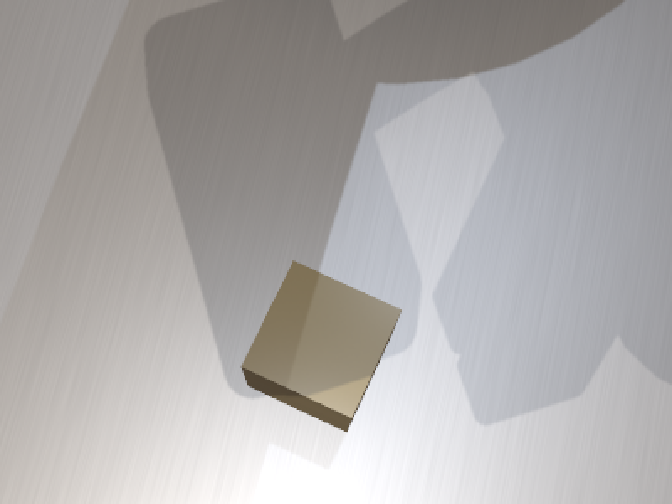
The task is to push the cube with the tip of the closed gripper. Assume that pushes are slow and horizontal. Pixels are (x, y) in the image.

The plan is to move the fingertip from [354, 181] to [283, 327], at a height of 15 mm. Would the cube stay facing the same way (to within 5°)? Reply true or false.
false
